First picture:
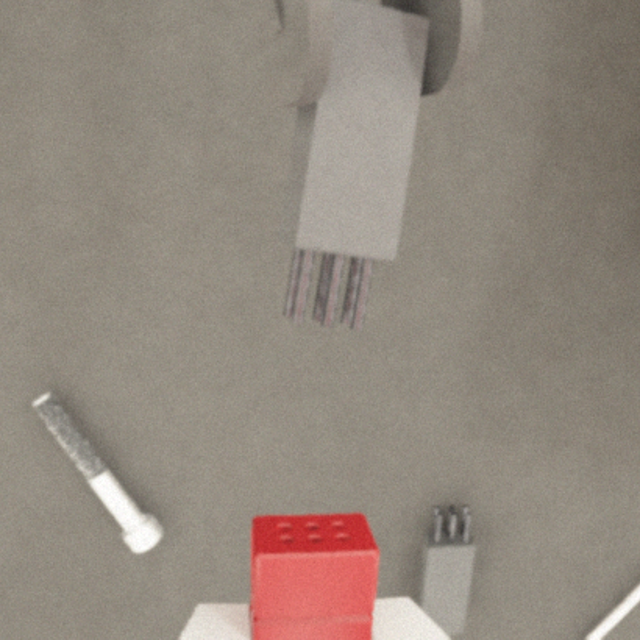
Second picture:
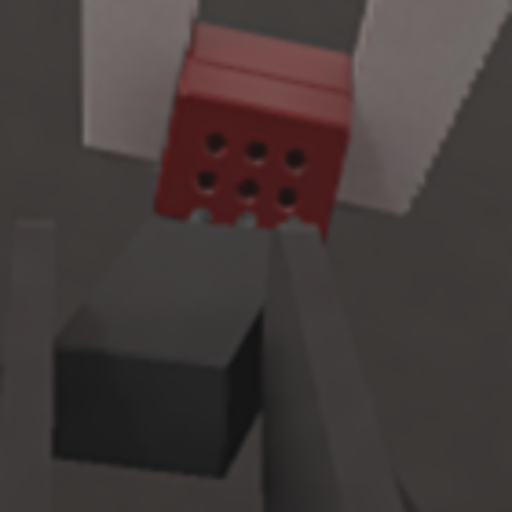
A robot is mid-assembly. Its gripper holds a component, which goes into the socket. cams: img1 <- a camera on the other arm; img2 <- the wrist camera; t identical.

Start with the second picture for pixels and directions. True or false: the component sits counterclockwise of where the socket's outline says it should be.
True.
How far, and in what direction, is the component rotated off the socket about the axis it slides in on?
10 degrees counterclockwise
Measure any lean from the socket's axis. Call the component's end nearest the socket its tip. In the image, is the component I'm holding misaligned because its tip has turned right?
Yes
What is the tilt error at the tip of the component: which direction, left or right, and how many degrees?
Right, 9°
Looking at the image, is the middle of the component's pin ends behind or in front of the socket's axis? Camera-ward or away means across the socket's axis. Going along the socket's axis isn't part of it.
in front
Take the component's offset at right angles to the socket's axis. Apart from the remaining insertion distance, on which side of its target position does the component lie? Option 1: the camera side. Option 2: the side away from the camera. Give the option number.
1
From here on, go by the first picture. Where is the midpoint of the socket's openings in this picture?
(313, 532)
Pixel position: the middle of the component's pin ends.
(322, 323)
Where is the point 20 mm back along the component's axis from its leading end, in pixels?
(350, 147)
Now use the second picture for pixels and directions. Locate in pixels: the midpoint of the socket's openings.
(251, 171)
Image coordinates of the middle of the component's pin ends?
(246, 242)
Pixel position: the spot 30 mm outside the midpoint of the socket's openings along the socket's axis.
(236, 291)
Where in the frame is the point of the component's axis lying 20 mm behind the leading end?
(190, 330)
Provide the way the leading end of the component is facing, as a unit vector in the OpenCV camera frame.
[0.25, -0.30, 0.92]
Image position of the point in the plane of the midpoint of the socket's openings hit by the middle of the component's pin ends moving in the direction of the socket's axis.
(259, 135)
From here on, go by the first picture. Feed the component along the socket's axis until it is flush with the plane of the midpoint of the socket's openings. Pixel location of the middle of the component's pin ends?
(315, 544)
